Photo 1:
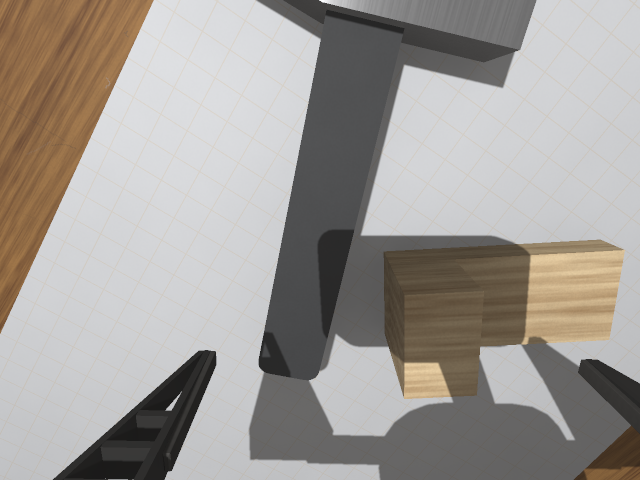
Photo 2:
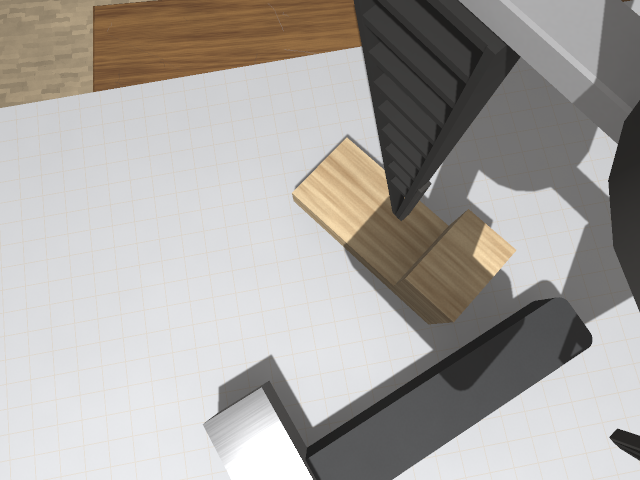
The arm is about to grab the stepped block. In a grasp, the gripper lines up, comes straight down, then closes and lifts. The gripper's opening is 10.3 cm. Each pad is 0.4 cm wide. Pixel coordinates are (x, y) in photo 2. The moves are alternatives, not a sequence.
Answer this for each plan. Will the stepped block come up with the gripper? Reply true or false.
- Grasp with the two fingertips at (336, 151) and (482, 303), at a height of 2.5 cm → true
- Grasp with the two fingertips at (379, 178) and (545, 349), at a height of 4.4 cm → true
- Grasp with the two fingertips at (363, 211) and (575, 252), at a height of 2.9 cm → false
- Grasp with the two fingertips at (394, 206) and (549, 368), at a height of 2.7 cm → true
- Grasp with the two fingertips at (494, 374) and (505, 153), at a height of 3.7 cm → false
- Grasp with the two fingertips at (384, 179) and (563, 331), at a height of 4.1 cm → true
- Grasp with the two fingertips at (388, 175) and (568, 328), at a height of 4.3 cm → true
